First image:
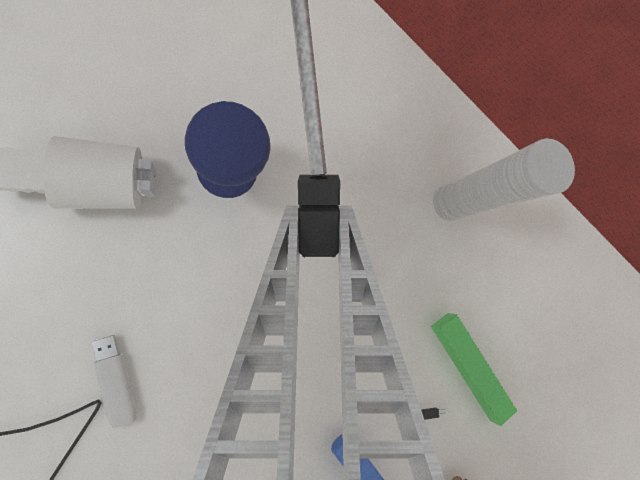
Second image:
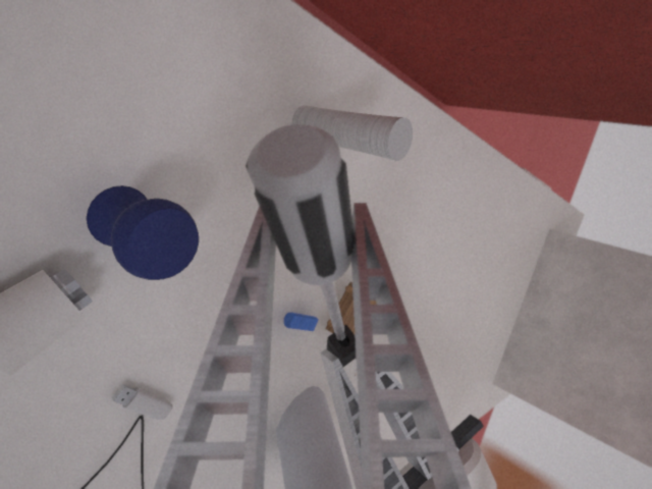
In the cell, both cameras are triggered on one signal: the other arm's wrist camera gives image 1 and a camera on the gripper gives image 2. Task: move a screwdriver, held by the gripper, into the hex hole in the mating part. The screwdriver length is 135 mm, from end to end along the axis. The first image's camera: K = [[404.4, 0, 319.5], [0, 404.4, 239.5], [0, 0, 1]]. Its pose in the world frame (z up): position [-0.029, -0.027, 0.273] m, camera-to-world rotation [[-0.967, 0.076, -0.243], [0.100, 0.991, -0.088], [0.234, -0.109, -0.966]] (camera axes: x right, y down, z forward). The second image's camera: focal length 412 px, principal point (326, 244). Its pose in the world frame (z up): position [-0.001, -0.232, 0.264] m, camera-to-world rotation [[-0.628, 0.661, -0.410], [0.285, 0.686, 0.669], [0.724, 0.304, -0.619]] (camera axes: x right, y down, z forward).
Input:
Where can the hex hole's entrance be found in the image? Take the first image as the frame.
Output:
(319, 177)
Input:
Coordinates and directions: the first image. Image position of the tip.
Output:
(319, 174)
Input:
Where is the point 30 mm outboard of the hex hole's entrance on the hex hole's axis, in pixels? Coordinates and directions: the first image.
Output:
(319, 71)
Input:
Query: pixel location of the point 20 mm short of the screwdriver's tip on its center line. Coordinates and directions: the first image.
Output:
(311, 107)
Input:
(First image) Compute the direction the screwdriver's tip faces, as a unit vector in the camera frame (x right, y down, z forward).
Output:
[0.11, 0.97, 0.23]
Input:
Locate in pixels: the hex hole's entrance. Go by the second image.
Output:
(344, 341)
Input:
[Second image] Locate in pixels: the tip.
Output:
(340, 336)
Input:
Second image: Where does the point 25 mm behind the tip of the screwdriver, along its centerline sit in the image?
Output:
(336, 318)
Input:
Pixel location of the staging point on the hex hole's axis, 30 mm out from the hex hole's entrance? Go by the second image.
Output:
(349, 320)
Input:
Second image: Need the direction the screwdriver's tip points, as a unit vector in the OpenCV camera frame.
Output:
[0.11, 0.50, 0.86]
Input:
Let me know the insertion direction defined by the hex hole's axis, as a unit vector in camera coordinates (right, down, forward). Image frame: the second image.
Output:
[-0.03, 0.51, 0.86]
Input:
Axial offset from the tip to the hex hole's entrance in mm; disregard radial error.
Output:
0 mm
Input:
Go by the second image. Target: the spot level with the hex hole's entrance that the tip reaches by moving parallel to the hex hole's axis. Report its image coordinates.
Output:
(340, 336)
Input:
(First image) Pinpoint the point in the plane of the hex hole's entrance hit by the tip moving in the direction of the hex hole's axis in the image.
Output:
(319, 176)
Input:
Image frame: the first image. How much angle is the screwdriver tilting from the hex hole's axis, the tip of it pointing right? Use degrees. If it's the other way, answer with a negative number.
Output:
7
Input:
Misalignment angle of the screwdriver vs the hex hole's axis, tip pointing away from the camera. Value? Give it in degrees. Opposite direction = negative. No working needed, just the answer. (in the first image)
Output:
-5
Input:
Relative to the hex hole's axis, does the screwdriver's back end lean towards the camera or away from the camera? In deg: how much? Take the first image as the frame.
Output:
5° away
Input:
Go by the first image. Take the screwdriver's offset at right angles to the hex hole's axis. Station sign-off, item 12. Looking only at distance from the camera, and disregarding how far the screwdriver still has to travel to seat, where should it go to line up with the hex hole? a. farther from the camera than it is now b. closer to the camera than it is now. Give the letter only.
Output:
b
